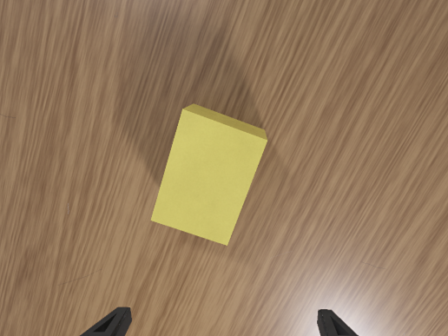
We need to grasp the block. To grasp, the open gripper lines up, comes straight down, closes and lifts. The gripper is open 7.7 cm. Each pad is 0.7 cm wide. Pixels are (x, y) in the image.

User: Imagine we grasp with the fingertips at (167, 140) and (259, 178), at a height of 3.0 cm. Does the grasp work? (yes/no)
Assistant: yes
